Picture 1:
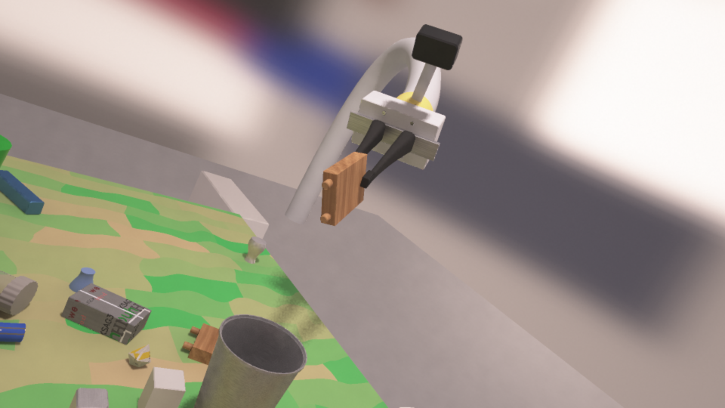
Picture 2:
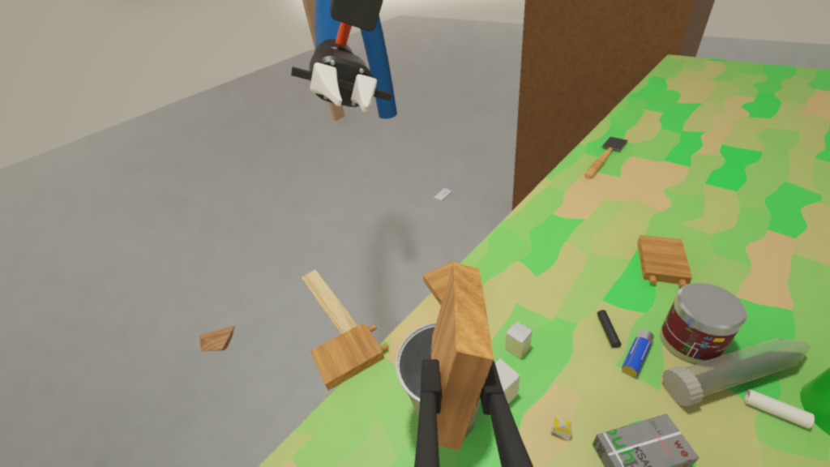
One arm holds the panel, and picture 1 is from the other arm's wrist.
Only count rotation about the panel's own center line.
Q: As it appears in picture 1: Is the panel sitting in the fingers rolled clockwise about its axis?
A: no
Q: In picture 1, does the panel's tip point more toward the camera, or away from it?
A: toward
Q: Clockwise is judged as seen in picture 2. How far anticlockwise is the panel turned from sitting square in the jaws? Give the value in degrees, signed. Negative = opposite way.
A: -12
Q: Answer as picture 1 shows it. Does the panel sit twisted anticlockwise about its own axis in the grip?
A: yes
